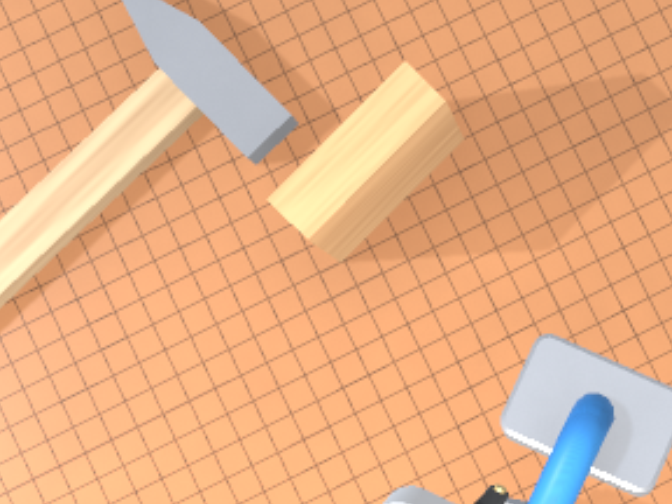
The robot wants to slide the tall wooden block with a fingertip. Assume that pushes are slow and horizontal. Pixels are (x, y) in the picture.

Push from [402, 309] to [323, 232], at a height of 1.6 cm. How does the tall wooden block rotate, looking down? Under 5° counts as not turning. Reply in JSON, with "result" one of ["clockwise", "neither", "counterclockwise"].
{"result": "clockwise"}
